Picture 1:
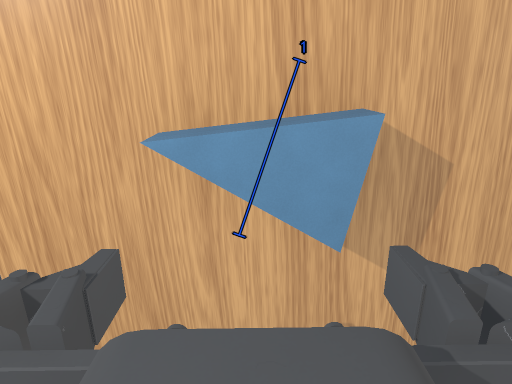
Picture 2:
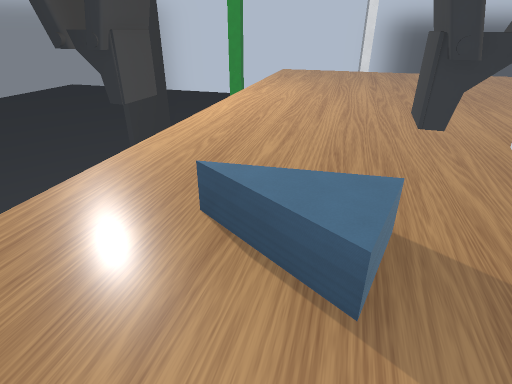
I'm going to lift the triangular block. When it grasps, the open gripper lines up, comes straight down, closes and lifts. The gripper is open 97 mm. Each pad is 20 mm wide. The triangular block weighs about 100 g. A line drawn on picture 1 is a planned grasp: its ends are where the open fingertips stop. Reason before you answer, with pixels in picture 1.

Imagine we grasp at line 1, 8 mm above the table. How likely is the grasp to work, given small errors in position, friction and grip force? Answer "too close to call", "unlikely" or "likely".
Open fingertips: (239, 235) and (299, 60)
Way in: clear.
The fingers overlap it by 24 mm from their tips.
Width at the pads: 45 mm
Once gripped, the pads press on it about 20° from head-on.
Weight: about 100 g
Center of mass: (286, 165), 10 mm horizontally from the middle of where it's gripped
The pads can hold that.
Answer: likely
